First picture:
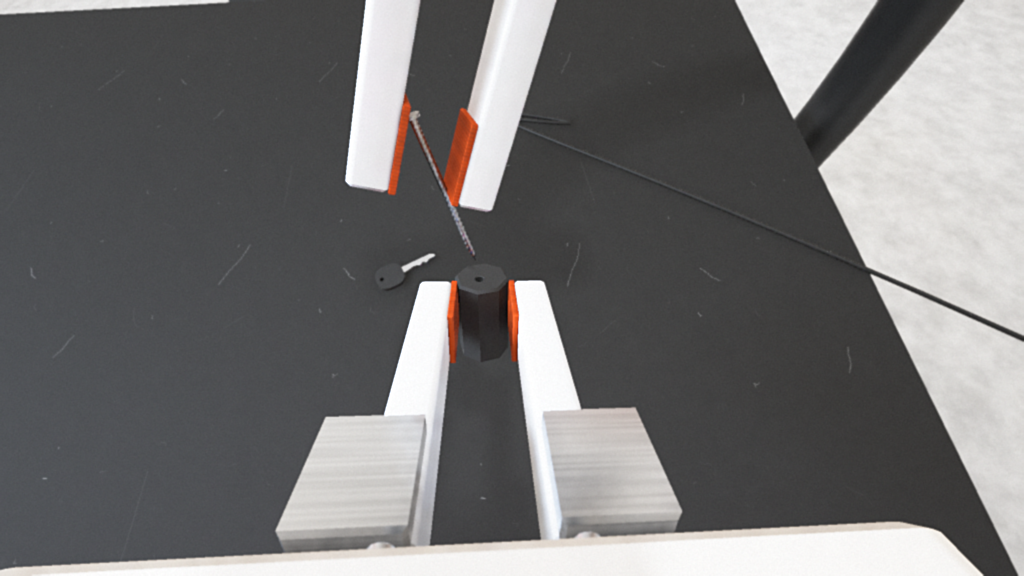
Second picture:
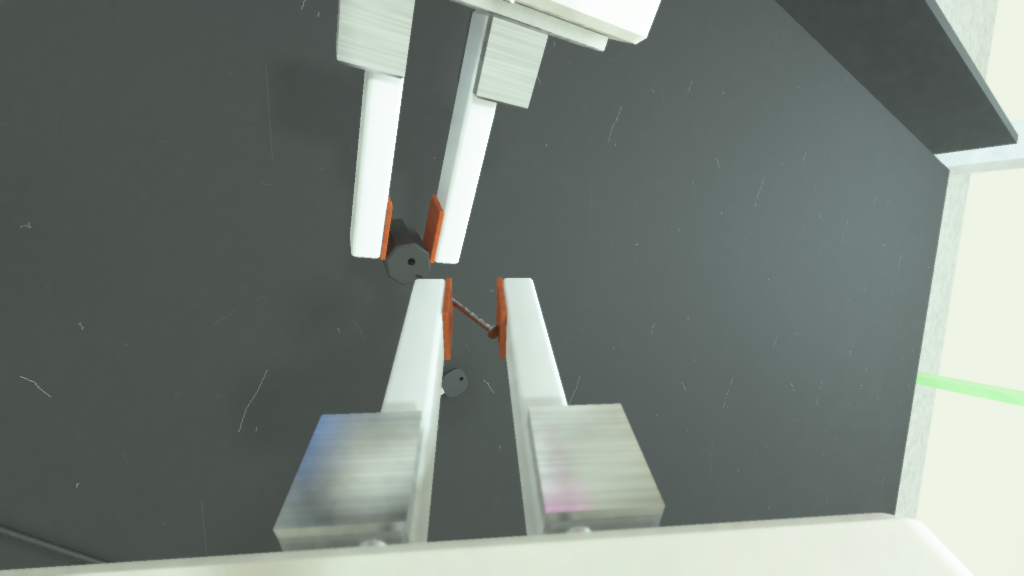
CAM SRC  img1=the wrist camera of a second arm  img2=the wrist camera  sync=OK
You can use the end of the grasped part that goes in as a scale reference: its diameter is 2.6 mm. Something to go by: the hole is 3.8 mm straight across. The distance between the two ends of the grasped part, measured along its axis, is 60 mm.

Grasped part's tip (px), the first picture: [475, 260]
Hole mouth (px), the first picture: [479, 278]
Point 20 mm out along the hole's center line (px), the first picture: [477, 235]
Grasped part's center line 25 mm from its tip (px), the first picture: [452, 208]
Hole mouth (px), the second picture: [411, 262]
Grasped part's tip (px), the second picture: [416, 274]
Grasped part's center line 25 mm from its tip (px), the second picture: [444, 295]
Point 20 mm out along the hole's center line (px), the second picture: [419, 280]
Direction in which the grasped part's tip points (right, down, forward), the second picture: [-0.65, -0.38, 0.66]
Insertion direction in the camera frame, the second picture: [-0.38, -0.45, 0.81]
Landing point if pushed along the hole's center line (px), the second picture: [413, 268]
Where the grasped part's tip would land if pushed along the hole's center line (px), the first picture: [476, 274]
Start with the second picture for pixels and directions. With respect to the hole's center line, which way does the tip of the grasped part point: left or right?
Left
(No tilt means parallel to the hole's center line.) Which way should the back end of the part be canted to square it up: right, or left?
It should be canted left.
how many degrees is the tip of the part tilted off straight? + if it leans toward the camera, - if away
+6°
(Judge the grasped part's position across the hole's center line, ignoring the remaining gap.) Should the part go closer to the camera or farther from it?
Closer
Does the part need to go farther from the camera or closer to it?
Closer to the camera, by 3.7 mm.
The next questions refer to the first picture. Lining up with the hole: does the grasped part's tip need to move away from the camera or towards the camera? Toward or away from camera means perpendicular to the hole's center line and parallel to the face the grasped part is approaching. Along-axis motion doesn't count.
Towards
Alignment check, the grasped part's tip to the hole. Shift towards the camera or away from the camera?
Towards
